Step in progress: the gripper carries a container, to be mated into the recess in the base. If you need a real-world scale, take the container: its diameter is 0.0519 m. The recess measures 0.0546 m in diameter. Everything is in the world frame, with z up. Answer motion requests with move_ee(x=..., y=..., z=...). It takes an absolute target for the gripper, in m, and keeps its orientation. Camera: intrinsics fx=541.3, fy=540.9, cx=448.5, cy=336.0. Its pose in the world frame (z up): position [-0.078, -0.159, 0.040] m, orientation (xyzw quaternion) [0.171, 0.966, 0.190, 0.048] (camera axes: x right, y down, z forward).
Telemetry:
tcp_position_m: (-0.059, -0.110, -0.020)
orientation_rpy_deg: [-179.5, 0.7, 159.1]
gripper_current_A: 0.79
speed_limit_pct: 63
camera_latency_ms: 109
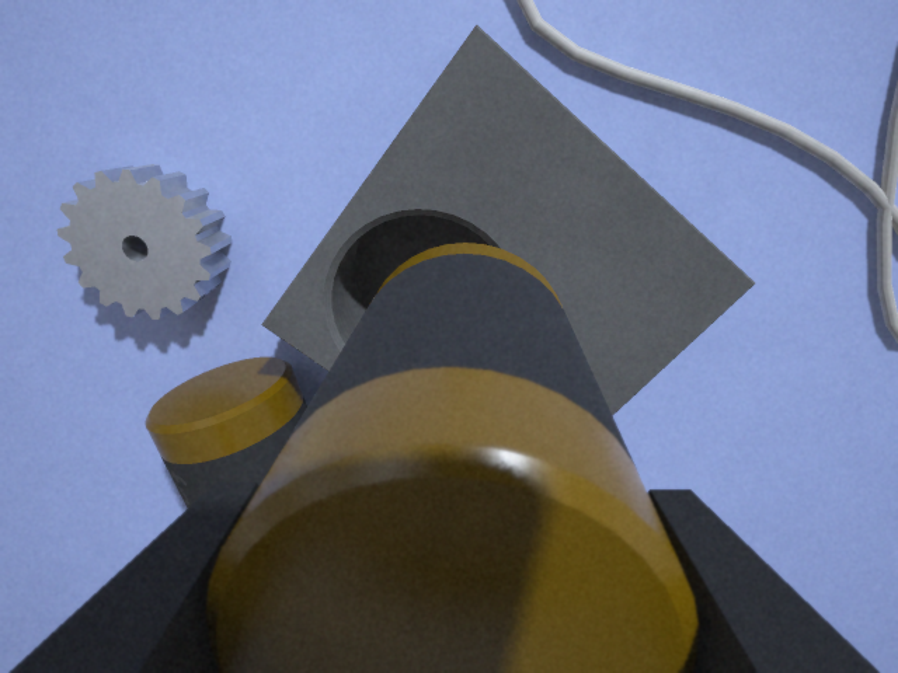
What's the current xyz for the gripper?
(-0.059, -0.110, -0.020)
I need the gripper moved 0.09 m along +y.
move_ee(x=-0.059, y=-0.020, z=-0.020)
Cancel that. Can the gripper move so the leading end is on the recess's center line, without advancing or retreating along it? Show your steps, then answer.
Now at (-0.059, -0.110, -0.020)
Move by (0.012, -0.005, 0.000)
x: -0.059 + 0.012 = -0.047
y: -0.110 - 0.005 = -0.115
z: -0.020 + 0.000 = -0.020
Answer: move_ee(x=-0.047, y=-0.115, z=-0.020)
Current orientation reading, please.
[-179.5, 0.7, 159.1]
